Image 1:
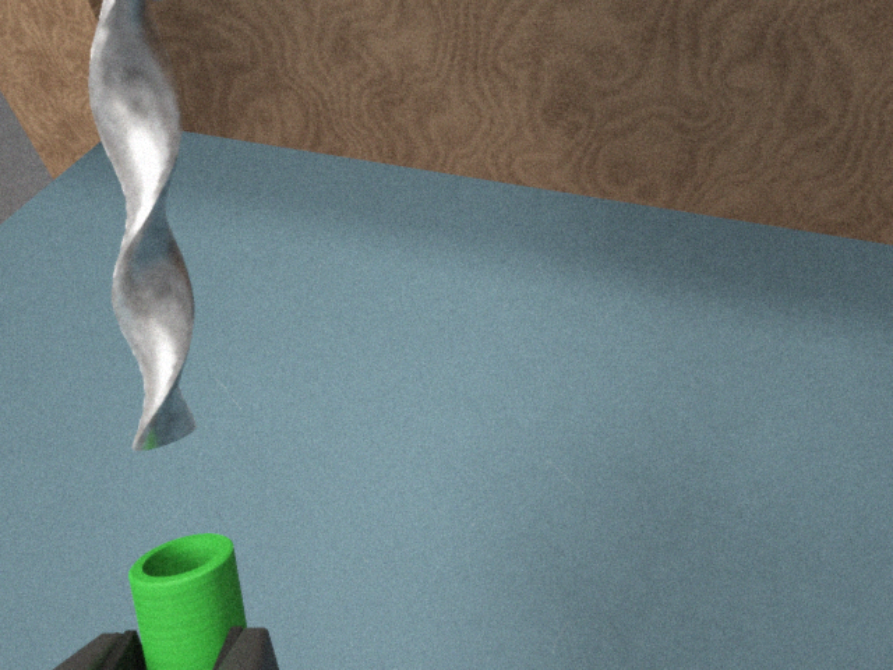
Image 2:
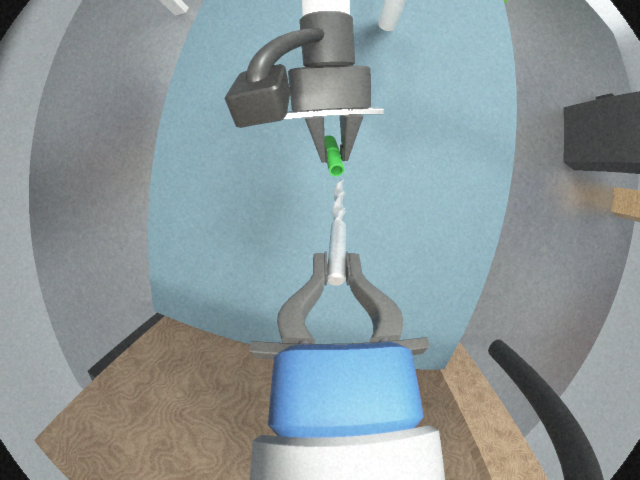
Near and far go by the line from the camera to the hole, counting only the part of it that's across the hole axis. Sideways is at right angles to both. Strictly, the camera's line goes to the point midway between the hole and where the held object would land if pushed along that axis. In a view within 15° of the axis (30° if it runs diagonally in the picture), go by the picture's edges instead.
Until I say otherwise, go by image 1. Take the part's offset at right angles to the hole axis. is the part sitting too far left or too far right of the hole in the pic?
too far right
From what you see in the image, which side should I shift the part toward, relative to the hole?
The left
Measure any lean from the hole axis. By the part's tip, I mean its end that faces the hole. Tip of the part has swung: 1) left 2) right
1
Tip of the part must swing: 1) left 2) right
2
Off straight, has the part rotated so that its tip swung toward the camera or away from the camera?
Away from the camera
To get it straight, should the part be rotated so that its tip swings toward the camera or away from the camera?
Toward the camera
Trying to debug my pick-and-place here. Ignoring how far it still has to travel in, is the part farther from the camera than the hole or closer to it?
Farther
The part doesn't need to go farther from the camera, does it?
No, it doesn't.
